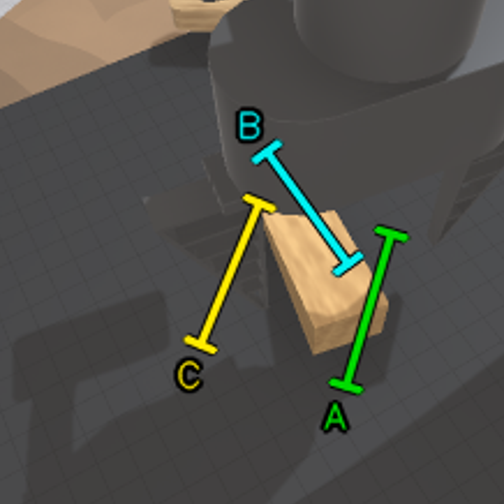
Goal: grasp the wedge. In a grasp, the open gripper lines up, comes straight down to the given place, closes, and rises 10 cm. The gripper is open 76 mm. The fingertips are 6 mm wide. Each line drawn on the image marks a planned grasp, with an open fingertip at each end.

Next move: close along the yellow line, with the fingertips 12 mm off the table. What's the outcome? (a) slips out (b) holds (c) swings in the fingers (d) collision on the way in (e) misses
e
